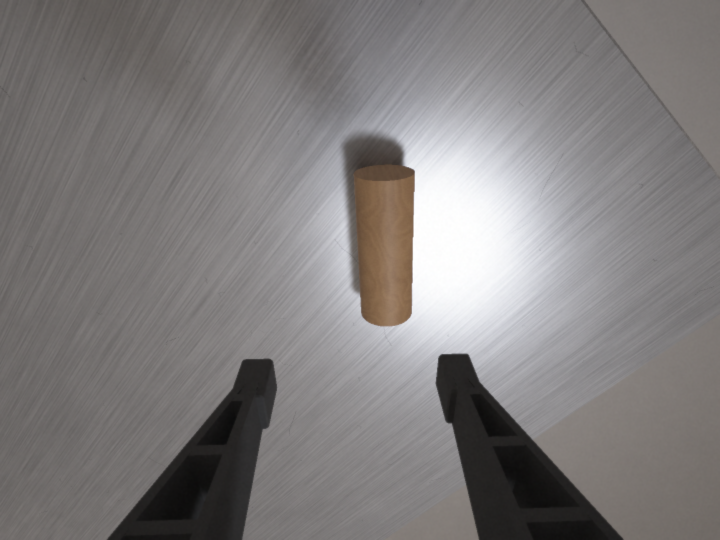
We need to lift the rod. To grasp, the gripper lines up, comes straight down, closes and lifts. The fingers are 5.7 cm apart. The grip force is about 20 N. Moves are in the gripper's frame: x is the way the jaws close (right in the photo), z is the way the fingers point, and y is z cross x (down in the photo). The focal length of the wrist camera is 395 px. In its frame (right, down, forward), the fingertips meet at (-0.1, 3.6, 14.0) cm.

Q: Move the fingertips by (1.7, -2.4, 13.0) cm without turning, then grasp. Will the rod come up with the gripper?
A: Yes.

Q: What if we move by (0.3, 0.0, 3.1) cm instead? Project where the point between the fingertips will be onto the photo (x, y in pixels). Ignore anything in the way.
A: (361, 319)

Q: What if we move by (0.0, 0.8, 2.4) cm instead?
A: (355, 345)

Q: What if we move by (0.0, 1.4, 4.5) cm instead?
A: (355, 326)
